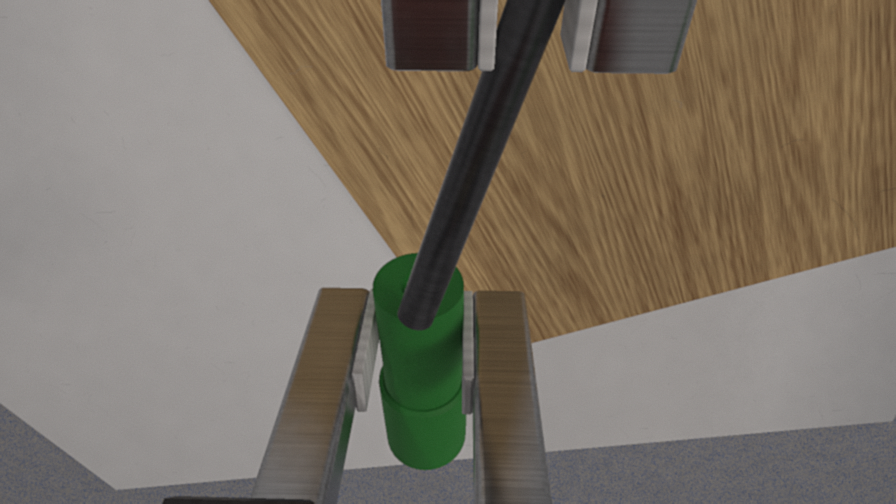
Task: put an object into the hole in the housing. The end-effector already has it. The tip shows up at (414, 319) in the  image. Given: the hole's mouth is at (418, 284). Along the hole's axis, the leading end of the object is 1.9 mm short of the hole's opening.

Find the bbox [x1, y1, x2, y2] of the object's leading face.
[400, 309, 427, 329]
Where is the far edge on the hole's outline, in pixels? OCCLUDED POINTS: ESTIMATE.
(417, 271)
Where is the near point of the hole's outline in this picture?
(419, 298)
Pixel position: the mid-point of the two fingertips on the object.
(528, 53)
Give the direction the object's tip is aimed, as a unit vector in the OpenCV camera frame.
[-0.29, 0.74, 0.61]
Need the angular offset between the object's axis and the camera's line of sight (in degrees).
45 degrees
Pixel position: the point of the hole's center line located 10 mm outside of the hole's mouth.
(416, 247)
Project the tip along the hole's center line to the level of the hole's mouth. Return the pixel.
(414, 325)
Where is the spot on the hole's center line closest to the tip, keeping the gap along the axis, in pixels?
(417, 278)
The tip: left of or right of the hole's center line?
Left
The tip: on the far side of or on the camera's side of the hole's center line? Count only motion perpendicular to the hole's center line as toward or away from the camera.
Camera's side
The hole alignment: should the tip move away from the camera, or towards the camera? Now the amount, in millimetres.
Away, 10.0 mm
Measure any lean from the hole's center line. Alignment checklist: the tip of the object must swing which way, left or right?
right
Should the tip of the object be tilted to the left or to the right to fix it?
The tip should be tilted to the right.
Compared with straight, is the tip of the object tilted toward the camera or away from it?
The tip is tilted 3° toward the camera.
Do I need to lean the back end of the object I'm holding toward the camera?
Yes.
